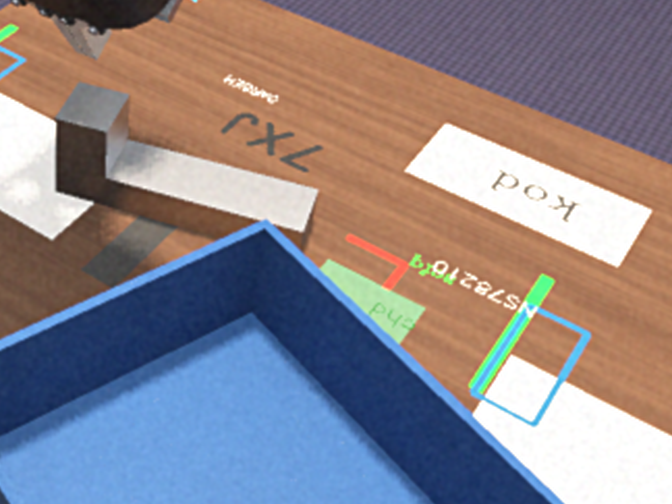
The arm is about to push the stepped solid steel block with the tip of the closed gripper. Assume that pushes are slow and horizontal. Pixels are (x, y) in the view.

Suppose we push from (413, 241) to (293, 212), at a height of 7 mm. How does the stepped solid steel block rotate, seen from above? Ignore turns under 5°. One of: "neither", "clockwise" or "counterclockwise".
neither
